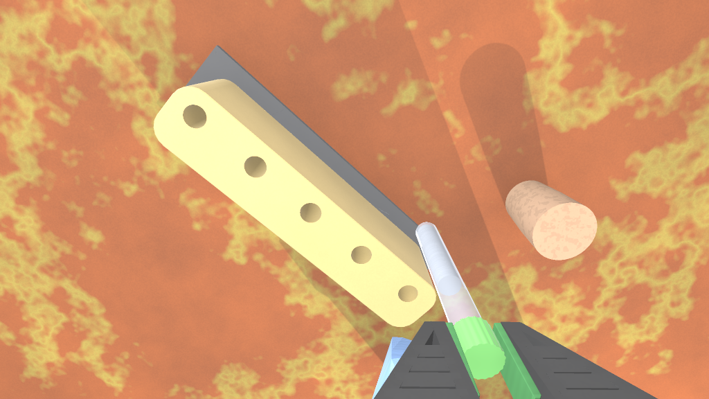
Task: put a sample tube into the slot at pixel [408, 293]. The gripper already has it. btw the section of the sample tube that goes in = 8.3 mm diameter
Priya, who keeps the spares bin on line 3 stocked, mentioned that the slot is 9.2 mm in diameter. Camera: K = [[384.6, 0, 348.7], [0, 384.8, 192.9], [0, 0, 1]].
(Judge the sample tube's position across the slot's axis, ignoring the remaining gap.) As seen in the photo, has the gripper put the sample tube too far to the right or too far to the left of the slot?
It has put it too far to the right.

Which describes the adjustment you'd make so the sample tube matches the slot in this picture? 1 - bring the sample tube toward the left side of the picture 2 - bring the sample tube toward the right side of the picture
1

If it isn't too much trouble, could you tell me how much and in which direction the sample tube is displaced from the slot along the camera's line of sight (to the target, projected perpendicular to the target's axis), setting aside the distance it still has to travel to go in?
37.3 mm toward the camera

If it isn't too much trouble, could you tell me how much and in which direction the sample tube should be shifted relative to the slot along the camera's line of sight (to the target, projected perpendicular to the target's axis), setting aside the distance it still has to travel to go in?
37.3 mm away from the camera
